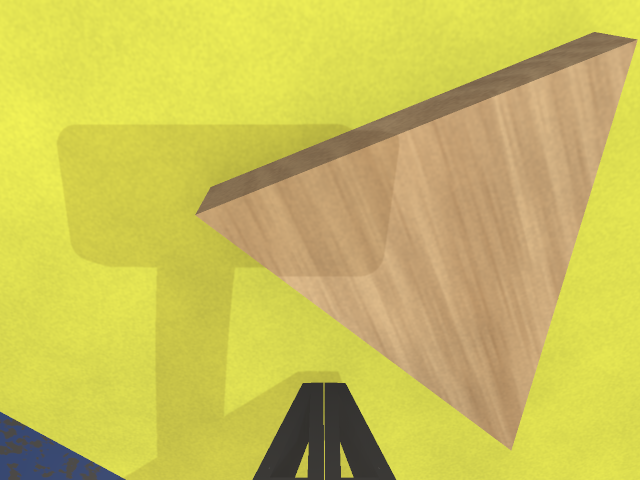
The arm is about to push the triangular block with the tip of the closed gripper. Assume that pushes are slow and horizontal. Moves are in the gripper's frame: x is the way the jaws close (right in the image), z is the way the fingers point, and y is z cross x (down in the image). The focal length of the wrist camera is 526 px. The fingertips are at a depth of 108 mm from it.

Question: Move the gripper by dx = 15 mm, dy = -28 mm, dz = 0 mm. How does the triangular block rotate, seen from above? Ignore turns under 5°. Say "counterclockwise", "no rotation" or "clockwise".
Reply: no rotation
